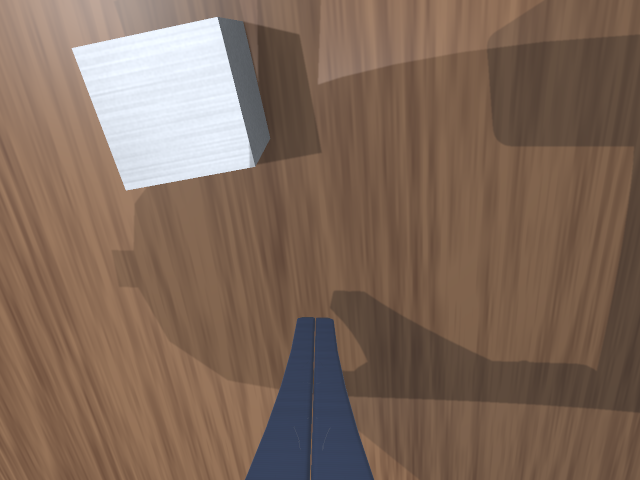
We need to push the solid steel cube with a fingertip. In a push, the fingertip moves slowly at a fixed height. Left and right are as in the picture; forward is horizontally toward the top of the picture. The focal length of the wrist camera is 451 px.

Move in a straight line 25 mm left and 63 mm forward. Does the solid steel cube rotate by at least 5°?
Yes

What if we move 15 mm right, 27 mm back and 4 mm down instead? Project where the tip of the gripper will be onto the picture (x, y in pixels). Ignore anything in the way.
[359, 383]

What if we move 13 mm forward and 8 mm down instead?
[315, 274]

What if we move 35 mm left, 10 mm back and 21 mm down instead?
[219, 313]

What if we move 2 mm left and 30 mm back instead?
[310, 400]
